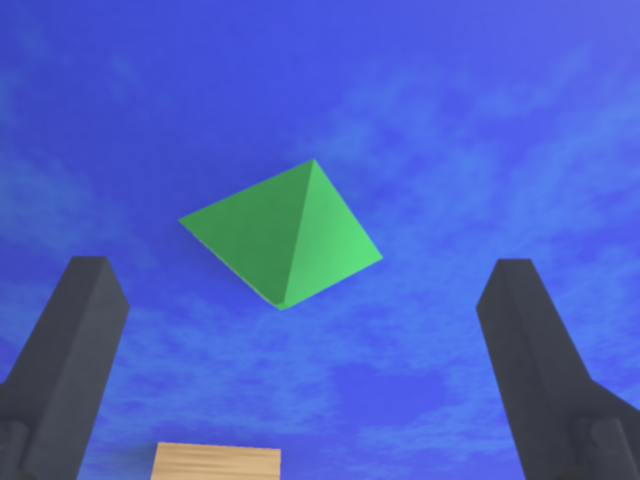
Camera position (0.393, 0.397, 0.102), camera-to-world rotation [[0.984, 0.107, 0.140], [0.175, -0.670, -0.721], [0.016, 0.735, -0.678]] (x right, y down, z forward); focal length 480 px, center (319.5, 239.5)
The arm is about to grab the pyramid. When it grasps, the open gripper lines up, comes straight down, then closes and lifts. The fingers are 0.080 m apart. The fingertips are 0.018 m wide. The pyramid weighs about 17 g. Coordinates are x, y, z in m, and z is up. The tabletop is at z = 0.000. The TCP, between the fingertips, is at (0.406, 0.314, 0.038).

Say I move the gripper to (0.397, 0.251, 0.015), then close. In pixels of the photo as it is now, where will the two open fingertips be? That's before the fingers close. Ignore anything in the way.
(134, 339) and (367, 339)

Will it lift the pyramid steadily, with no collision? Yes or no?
No
